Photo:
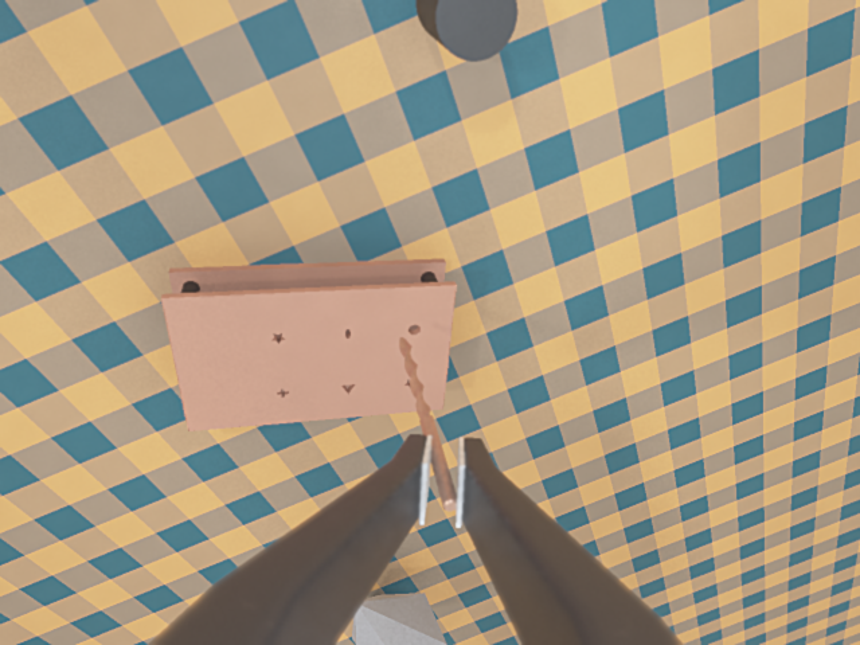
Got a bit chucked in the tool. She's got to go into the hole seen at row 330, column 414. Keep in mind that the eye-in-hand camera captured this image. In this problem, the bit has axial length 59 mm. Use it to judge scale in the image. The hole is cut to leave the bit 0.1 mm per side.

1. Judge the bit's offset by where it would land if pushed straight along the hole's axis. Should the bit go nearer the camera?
No

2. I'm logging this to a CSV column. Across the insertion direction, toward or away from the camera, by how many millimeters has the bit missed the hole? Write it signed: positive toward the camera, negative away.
7.2

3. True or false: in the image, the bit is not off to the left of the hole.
False

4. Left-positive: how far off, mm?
3.9 mm
